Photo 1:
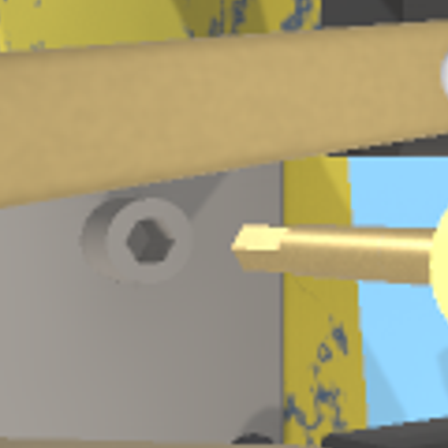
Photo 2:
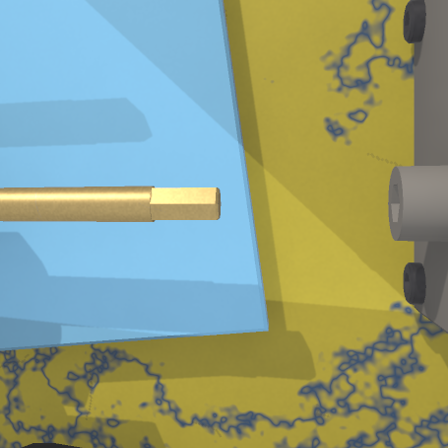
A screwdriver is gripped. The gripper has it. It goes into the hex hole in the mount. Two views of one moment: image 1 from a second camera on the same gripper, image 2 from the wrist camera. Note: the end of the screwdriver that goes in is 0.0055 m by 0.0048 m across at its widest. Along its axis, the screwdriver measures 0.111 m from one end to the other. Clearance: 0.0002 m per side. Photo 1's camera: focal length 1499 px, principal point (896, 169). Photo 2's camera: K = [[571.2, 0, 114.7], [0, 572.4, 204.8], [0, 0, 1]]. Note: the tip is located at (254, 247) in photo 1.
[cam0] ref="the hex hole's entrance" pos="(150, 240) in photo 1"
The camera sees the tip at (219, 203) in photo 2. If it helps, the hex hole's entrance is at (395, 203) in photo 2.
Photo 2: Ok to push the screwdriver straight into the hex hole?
Yes. It's lined up and straight, so guide it straight in.
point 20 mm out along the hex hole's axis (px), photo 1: (235, 246)
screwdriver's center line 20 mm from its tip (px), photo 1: (356, 252)
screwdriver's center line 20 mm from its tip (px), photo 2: (91, 204)
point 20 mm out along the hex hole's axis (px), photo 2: (246, 203)
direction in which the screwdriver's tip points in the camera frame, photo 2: [0.96, 0.00, -0.27]
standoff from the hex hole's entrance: 23.9 mm
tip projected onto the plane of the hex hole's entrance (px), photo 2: (395, 203)
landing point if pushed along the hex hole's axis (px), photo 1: (150, 240)

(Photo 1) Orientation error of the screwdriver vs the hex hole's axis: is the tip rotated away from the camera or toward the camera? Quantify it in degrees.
0.0°
